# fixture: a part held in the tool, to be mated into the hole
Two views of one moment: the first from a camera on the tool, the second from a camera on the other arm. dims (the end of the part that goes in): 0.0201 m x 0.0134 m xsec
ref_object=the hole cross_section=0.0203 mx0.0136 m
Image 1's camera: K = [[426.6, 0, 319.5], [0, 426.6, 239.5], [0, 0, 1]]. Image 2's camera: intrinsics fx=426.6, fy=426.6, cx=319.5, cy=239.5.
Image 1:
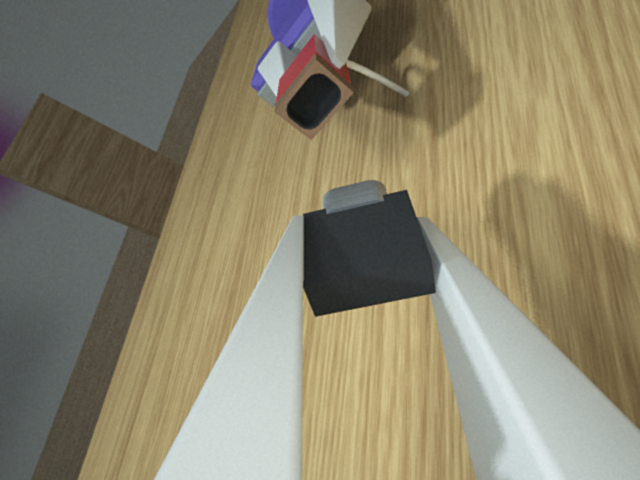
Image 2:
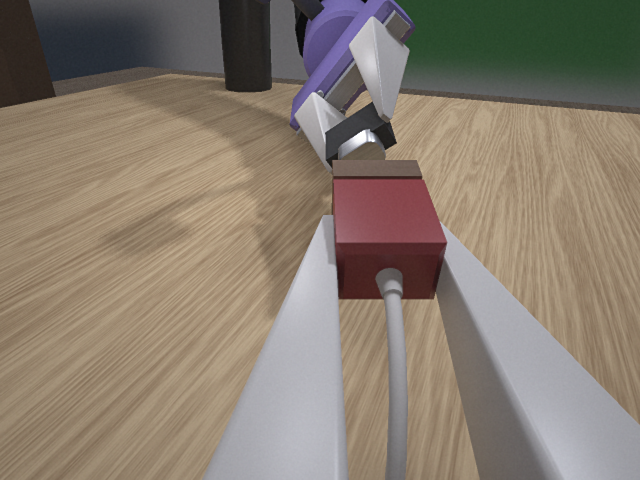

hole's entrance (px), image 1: (313, 102)
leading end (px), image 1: (355, 201)
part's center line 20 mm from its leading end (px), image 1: (362, 240)
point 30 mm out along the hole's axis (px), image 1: (314, 135)
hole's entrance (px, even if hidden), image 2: (372, 186)
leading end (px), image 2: (362, 160)
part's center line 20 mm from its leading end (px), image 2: (359, 140)
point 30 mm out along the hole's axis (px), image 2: (364, 144)
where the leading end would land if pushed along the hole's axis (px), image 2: (373, 230)
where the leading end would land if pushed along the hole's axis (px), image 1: (343, 133)

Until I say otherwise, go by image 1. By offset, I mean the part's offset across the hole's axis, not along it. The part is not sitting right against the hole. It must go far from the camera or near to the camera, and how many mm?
Near to the camera, by 14.1 mm.

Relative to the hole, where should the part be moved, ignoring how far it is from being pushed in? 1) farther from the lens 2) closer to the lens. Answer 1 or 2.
2

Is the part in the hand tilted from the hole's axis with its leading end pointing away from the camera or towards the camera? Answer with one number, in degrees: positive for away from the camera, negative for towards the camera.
0

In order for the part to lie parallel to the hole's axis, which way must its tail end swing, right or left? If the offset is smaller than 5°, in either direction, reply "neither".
neither

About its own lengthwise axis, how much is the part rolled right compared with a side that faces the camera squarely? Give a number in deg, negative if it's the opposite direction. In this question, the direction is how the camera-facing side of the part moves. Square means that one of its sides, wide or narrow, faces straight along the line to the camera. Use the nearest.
-4

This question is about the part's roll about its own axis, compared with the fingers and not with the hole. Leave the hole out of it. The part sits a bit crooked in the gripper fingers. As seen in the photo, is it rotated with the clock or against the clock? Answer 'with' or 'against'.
against

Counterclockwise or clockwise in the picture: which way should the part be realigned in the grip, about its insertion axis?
clockwise

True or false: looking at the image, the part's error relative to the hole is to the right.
True

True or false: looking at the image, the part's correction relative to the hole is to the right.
False

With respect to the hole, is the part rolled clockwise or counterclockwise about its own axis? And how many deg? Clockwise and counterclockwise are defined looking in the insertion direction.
35° clockwise
